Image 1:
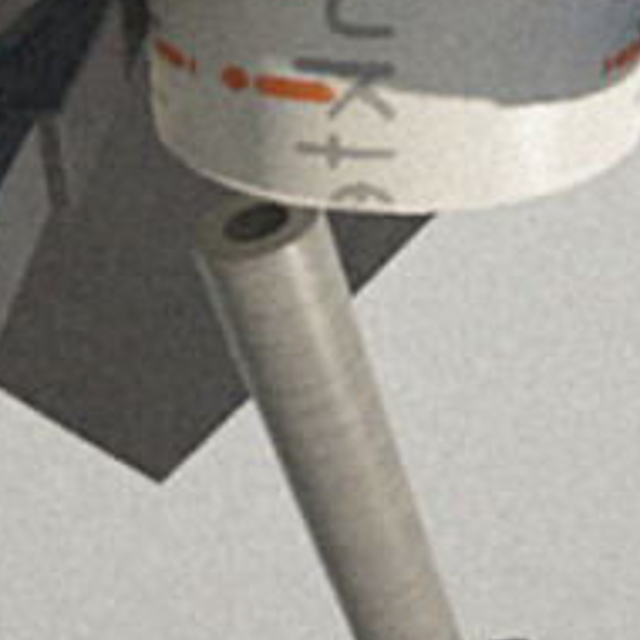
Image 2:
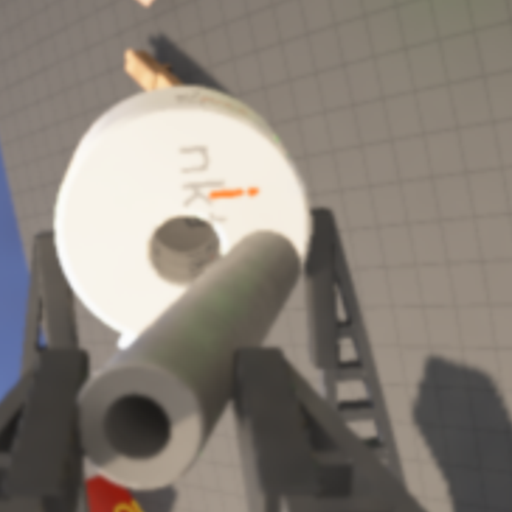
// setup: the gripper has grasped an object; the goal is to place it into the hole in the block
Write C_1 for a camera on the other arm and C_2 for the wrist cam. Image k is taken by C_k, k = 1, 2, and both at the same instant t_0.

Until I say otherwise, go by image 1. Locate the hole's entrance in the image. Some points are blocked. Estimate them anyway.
[399, 129]
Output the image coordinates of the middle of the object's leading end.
[255, 222]
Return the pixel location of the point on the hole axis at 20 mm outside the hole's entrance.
[399, 290]
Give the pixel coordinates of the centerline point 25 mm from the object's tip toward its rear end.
[314, 388]
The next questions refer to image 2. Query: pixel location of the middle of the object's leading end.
[265, 264]
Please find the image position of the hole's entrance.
[186, 250]
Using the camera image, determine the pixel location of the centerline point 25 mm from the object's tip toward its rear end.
[246, 288]
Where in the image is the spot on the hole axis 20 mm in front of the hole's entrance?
[188, 278]
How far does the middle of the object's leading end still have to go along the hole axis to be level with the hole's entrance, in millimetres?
10.7 mm
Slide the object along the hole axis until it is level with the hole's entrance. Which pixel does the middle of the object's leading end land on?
[260, 250]
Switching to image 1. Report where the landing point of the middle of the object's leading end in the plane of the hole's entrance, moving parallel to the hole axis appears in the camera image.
[251, 133]
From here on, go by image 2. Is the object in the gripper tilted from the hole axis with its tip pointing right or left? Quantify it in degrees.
11.9° right
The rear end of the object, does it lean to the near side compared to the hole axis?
Yes
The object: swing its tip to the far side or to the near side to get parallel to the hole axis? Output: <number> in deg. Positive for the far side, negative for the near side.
-9.4
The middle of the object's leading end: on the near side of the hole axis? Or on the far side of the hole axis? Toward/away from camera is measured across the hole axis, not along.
Far side
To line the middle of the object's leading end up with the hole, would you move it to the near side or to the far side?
Near side
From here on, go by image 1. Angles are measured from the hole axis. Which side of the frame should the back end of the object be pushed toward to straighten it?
Left
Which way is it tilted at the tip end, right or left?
left
